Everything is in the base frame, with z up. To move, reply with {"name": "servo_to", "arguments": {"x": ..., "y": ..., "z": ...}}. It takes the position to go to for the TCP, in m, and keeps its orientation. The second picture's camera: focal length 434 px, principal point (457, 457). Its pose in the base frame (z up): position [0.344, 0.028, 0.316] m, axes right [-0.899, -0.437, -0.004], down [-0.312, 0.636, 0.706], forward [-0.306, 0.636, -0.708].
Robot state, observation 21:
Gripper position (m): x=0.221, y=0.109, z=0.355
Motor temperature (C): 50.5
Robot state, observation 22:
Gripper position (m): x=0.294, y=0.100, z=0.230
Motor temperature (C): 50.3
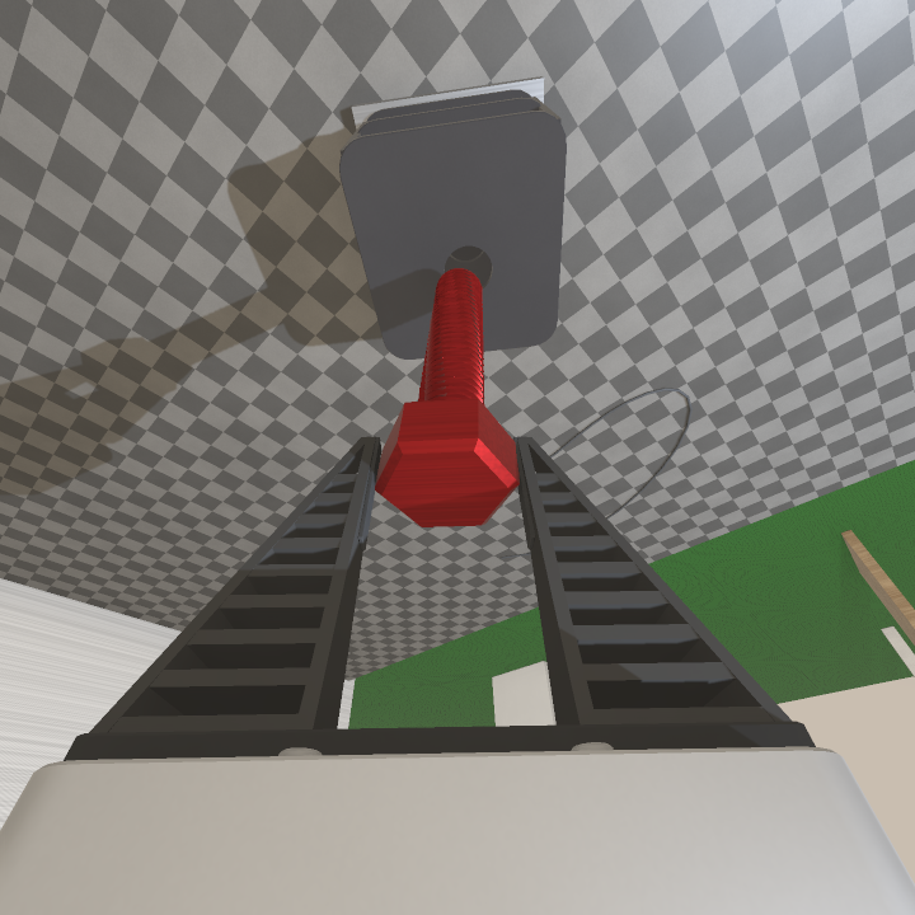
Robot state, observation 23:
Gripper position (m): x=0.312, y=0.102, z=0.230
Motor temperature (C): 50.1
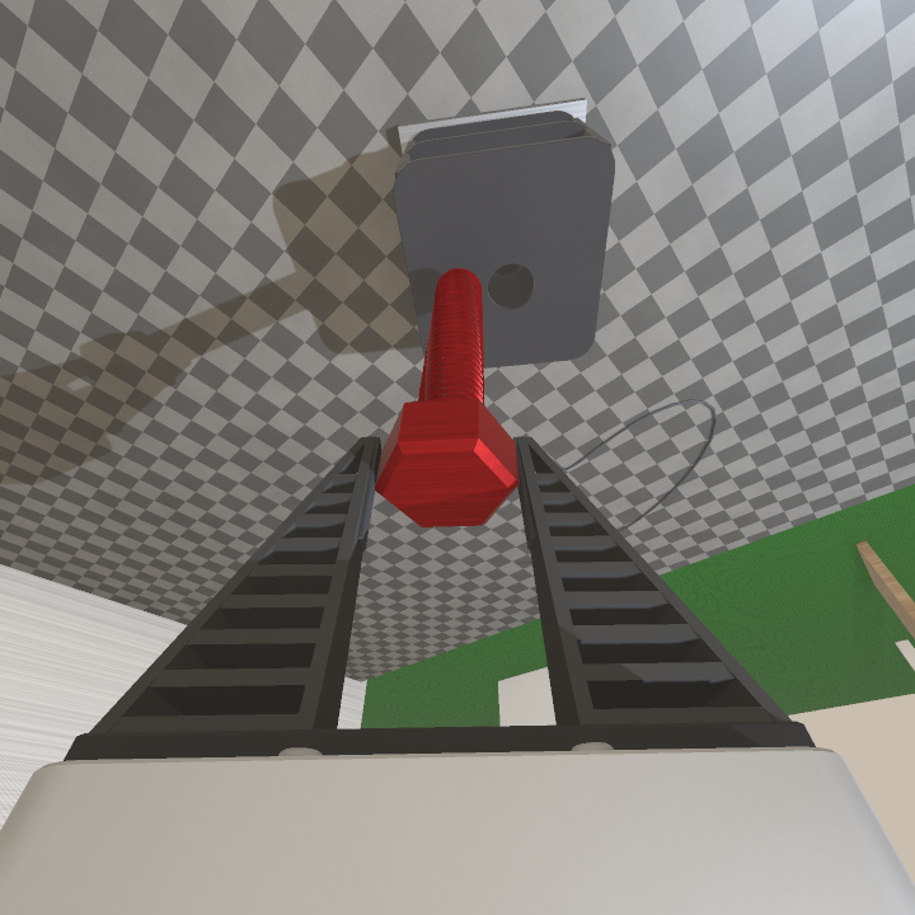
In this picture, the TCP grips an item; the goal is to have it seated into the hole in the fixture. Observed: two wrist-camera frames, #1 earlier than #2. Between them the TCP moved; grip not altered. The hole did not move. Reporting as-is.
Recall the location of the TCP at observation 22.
x=0.294, y=0.100, z=0.230
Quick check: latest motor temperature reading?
50.1 C
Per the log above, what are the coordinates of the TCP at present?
x=0.312, y=0.102, z=0.230
